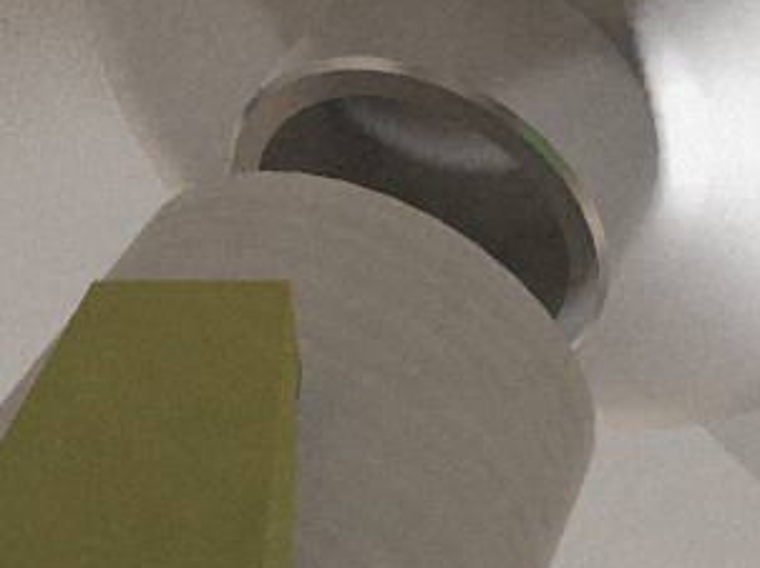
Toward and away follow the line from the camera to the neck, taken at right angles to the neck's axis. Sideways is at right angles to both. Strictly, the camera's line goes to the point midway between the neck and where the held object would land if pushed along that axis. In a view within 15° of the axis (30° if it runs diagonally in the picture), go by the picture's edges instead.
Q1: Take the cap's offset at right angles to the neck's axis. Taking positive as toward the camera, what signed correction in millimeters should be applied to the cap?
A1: +1.0 mm
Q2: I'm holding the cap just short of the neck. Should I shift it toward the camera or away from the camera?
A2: I should shift it toward the camera.
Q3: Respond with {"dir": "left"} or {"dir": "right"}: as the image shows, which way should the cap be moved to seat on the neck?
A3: {"dir": "left"}
